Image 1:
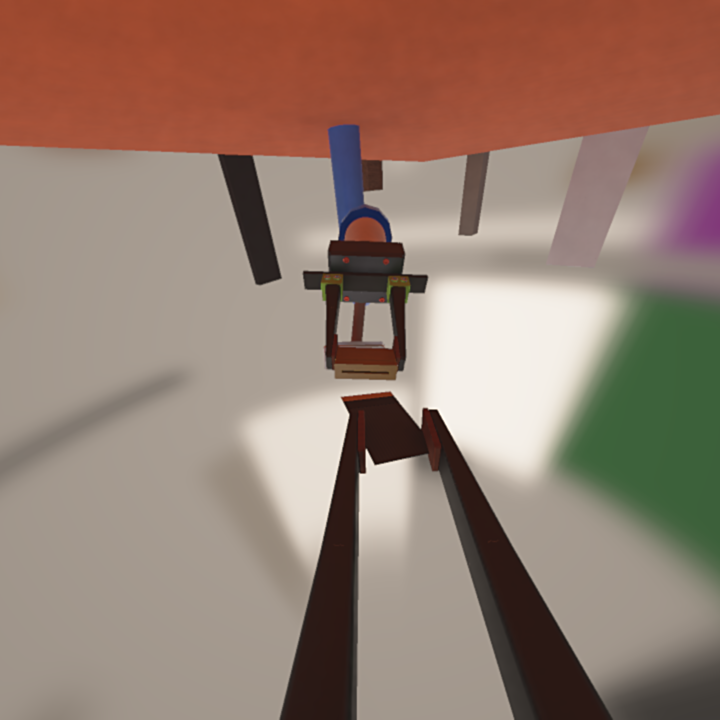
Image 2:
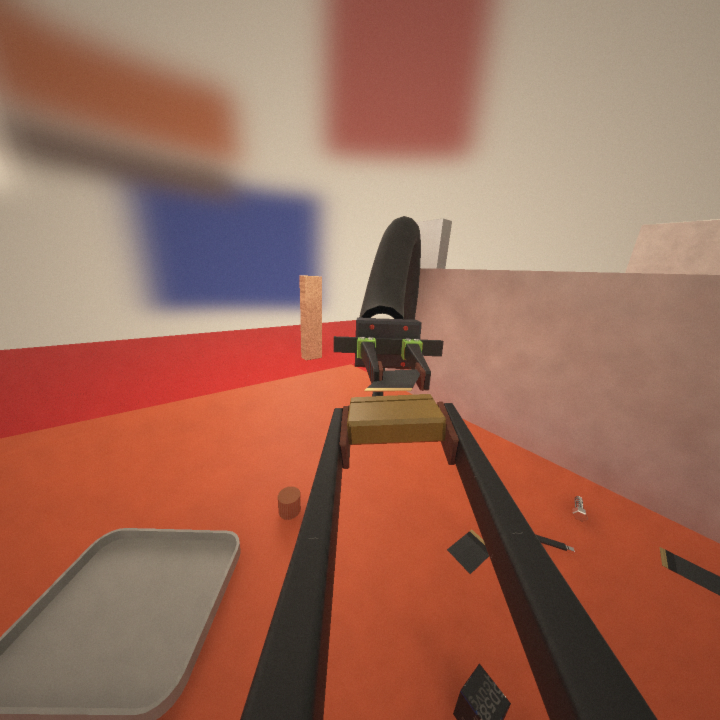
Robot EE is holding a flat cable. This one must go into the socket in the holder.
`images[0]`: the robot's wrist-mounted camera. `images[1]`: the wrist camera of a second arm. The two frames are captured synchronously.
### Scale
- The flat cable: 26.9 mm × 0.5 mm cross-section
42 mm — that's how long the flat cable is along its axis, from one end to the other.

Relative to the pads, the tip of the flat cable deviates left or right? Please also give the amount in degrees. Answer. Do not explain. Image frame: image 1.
21° left

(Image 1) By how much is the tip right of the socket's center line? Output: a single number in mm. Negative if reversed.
0

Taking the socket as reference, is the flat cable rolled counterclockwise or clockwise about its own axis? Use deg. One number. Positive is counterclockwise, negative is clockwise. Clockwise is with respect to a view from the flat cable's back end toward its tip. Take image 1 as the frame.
-5

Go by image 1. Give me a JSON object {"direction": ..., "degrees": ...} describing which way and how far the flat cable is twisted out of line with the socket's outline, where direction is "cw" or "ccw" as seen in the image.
{"direction": "cw", "degrees": 5}

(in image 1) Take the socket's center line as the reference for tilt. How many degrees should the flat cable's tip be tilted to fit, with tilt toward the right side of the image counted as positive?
20°

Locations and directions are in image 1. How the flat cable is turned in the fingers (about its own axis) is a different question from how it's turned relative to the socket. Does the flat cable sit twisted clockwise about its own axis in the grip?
yes

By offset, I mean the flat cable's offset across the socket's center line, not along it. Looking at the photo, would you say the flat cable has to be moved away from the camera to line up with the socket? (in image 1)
Yes

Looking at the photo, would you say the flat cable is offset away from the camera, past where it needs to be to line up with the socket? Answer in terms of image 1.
No
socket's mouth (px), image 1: [365, 372]
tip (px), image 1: [366, 394]
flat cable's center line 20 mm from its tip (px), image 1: [383, 419]
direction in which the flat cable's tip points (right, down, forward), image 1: [-0.34, -0.45, 0.83]
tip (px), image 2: [386, 390]
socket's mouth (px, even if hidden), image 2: [390, 405]
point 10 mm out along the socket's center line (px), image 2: [388, 397]
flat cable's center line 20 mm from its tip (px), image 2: [395, 379]
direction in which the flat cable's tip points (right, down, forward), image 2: [-0.37, 0.24, -0.90]
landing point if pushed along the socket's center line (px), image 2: [390, 410]
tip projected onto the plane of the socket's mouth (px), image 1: [365, 368]
